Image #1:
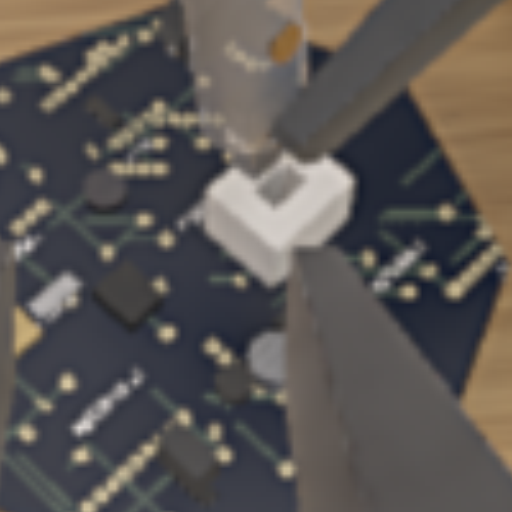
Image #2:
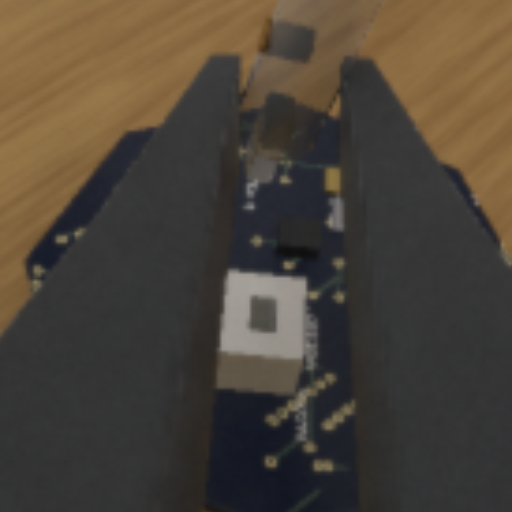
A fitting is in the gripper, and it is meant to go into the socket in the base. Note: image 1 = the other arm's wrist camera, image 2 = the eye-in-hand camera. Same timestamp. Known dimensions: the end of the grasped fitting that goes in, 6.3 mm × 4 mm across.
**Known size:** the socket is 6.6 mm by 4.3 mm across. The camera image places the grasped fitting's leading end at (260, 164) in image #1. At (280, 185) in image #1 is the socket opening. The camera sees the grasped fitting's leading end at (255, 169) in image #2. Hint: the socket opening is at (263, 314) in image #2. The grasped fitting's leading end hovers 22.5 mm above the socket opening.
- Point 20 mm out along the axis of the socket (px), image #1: (290, 105)
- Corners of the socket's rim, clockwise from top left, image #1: (252, 190), (285, 160), (308, 179), (275, 210)
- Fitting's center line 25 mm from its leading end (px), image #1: (245, 23)
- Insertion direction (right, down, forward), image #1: [0.00, 0.44, 0.90]
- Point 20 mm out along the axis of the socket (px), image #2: (278, 237)
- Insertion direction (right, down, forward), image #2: [-0.13, 0.70, 0.70]
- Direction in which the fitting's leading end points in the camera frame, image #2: [-0.30, 0.66, 0.69]
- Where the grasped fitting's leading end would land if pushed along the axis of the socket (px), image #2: (241, 259)
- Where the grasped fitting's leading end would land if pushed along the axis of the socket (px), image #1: (251, 251)
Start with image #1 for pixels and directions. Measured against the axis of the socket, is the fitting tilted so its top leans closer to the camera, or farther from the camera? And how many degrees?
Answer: Farther, 7°
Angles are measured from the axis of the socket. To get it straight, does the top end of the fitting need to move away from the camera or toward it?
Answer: Toward
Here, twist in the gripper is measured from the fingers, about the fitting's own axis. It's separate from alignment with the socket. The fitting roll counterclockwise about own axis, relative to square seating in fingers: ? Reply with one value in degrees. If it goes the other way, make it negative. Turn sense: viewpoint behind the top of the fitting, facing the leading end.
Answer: 0
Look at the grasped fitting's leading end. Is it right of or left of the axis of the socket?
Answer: Left
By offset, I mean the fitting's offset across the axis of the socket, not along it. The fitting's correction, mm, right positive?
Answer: 2.9 mm
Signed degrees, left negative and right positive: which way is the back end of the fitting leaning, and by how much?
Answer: -7°
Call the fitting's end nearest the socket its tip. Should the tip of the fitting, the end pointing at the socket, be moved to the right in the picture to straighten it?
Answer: No
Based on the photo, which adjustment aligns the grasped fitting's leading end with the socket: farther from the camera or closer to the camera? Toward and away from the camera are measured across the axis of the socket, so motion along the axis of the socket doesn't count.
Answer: Farther
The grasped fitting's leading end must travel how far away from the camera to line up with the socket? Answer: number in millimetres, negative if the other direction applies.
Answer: 10.6
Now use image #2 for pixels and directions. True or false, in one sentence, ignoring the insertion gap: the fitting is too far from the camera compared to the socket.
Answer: True, it is too far from the camera.
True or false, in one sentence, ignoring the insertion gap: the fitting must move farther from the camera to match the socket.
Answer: False, it must not move farther from the camera.
